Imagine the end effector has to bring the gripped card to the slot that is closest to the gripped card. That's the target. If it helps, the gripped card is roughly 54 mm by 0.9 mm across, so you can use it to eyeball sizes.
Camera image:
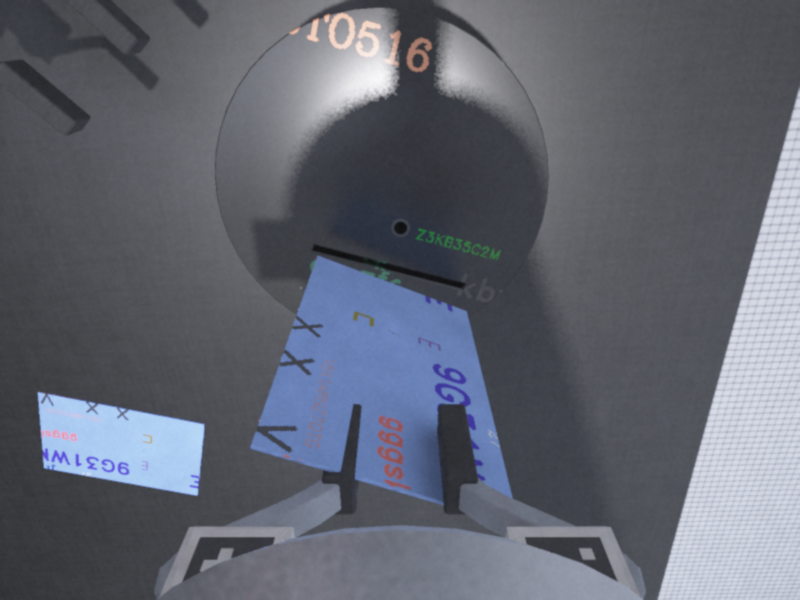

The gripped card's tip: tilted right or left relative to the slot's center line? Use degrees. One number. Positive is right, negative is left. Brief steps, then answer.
Tip at [393, 285]
50 mm back along its center line: [392, 373]
If it were straight, that would be at [389, 368]
The difference has a component of 3.0 px right
At about 4.02 px/mm, that's 3.0 / 4.02 = 0.7 mm
Its rear end leans asin(0.7 / 50) = 1° that way, so its tip points left
Answer: -1
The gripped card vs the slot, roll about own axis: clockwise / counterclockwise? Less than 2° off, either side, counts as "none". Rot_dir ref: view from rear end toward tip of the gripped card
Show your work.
Across its tip, its midline runs from [321, 257] to [462, 310]
Matched to the slot, that would run from [318, 266] to [466, 302]
So it's rolled about 7° clockwise
Answer: Clockwise
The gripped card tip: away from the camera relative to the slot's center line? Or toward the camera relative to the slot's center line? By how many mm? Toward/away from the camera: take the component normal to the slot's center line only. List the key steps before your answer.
Tip at [393, 285], slot at [389, 267]
Gap along the axis ≈ 11.5 mm
Pushed straight in, it lands at [394, 271]
Its miss has a component of 3.5 px away from the camera
Scale that way ≈ 2.6 px/mm
Offset = 3.5 / 2.6 = 1.3 mm
Answer: Away, 1.3 mm
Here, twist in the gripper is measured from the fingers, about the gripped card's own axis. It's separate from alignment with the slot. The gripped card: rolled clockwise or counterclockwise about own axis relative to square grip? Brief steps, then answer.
Across its tip, its midline runs from [321, 257] to [462, 310]
Square in the fingers, that would run from [317, 285] to [470, 284]
So it's rolled about 23° clockwise
Answer: Clockwise
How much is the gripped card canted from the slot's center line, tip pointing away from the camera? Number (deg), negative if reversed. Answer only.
-2
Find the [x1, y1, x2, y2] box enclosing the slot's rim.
[312, 245, 464, 289]
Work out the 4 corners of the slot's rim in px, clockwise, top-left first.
[313, 245], [464, 283], [462, 289], [312, 251]
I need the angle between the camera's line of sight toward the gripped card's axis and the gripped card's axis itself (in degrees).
26°
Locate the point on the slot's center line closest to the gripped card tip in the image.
[388, 281]
